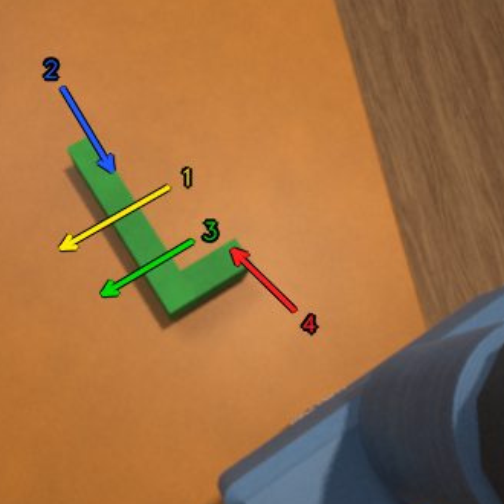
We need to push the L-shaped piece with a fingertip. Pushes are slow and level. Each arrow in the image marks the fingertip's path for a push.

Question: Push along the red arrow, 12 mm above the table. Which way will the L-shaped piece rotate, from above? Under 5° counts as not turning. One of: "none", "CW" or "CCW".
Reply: CCW
